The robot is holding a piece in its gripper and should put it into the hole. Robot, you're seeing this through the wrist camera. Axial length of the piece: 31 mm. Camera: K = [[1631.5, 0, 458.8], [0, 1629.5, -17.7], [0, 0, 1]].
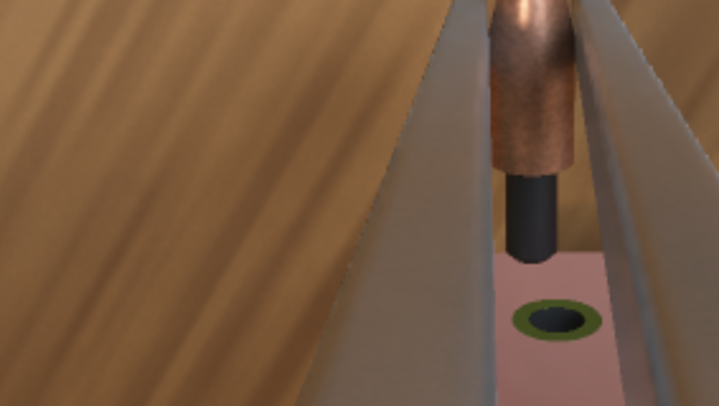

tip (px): [531, 256]
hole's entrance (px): [556, 319]
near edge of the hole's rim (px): [557, 333]
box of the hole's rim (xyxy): [528, 307, 585, 333]
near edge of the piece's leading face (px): [531, 264]
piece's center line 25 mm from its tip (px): [531, 31]
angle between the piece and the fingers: 93 deg
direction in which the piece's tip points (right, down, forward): [0.01, 0.96, 0.27]
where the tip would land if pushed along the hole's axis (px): [531, 338]

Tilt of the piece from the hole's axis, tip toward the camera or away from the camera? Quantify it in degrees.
0 deg

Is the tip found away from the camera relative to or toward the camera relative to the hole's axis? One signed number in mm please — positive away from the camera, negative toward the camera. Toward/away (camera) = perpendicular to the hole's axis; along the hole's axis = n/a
-4.3

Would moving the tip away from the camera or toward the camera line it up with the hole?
away
